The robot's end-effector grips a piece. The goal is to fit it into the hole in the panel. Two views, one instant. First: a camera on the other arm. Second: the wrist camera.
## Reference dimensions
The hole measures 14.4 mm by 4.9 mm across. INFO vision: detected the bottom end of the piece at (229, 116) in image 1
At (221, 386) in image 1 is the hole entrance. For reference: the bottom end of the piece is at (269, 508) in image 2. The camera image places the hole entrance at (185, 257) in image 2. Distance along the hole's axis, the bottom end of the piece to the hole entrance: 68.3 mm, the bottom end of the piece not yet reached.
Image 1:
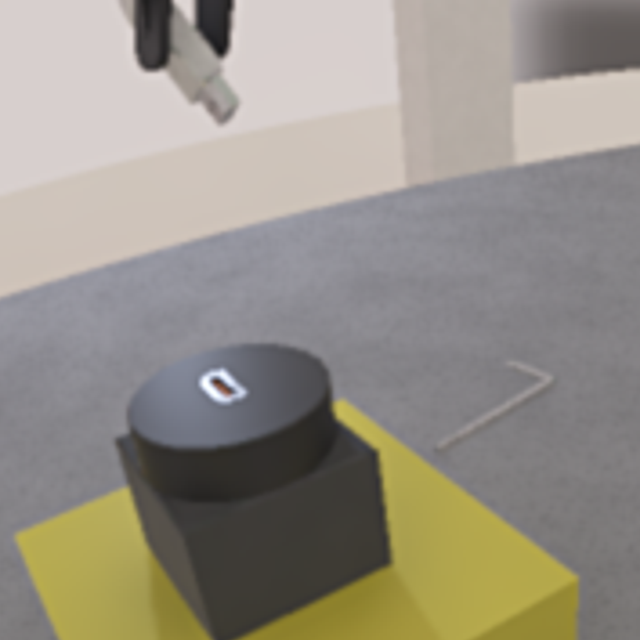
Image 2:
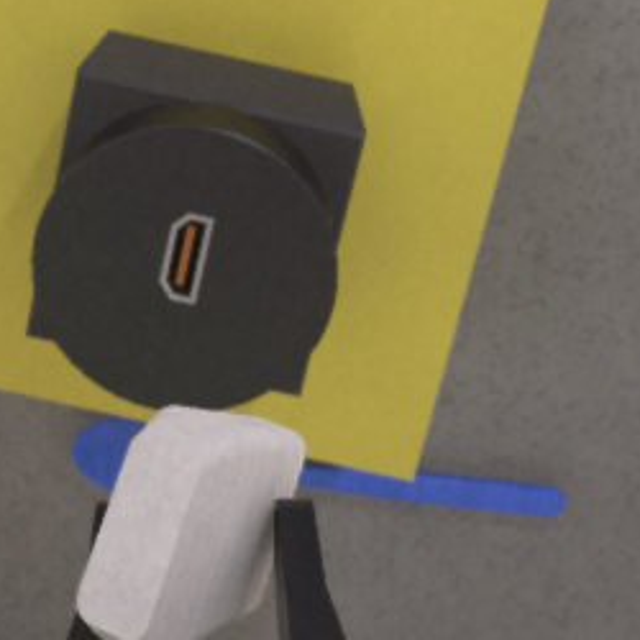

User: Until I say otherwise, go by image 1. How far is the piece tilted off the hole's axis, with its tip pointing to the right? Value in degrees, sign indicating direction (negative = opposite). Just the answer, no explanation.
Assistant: 28
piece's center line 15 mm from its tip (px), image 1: (193, 69)
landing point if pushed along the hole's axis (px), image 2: (273, 261)
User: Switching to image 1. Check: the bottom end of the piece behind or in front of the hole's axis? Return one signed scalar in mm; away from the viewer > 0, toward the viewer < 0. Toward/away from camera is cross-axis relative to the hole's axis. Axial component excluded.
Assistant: 8
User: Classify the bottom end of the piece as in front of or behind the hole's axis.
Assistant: behind
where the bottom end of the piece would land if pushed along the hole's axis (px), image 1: (267, 363)
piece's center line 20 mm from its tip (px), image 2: (222, 517)
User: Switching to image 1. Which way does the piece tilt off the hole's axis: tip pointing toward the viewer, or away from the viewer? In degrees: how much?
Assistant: 22° toward
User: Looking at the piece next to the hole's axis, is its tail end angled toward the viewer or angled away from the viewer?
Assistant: away
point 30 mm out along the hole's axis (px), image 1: (200, 281)
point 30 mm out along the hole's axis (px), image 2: (167, 338)
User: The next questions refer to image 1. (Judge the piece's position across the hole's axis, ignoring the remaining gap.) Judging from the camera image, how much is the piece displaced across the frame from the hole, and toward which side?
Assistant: 13 mm toward the right
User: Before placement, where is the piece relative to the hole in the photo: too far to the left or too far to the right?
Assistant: It's too far to the right.
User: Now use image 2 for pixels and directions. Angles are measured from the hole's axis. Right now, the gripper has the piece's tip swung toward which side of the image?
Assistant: Right
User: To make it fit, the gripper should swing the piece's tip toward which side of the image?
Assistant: Left
